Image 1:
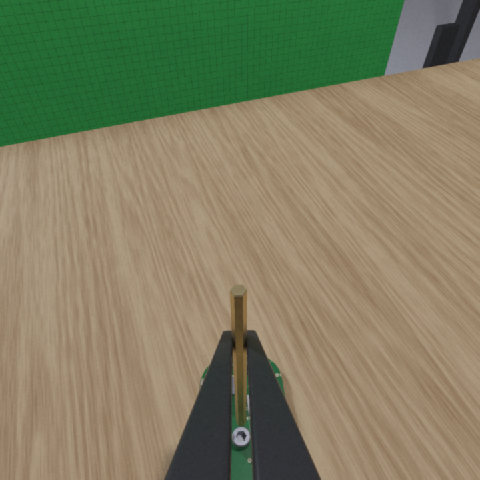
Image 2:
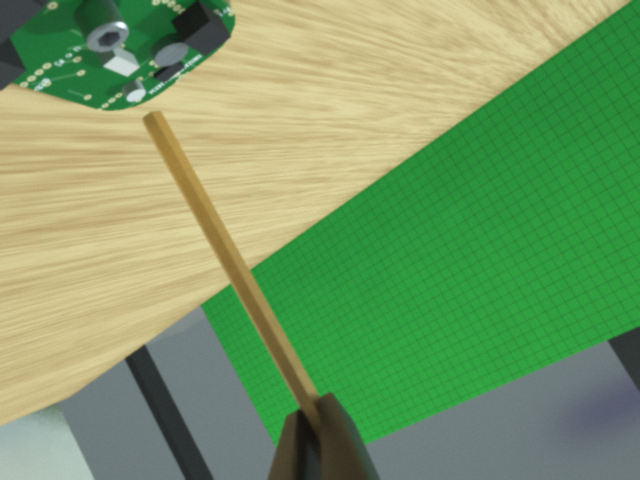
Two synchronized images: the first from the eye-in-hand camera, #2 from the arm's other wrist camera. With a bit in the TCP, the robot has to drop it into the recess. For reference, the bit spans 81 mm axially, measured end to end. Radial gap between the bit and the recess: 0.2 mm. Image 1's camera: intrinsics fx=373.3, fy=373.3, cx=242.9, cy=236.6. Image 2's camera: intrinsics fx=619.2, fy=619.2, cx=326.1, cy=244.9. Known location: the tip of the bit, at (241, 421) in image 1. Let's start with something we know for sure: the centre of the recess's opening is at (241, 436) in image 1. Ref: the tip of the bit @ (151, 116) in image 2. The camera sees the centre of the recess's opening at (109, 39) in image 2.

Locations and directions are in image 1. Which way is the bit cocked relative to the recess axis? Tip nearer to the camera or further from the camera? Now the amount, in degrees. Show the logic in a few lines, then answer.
Tip at (241, 421)
50 mm back along its center line: (239, 357)
If it were straight, that would be at (240, 360)
The difference has a component of 3.0 px further from the camera
At about 3.44 px/mm, that's 3.0 / 3.44 = 0.9 mm
Its tail end leans asin(0.9 / 50) = 1° that way, so its tip points nearer to the camera
Answer: nearer, 1°
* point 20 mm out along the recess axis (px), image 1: (240, 419)
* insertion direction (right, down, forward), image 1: [0.00, 0.69, 0.72]
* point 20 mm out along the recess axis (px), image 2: (162, 137)
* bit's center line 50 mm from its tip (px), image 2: (296, 379)
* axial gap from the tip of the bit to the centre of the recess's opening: 15.5 mm
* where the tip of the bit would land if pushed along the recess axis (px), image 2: (110, 40)
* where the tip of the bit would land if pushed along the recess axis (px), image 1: (241, 434)
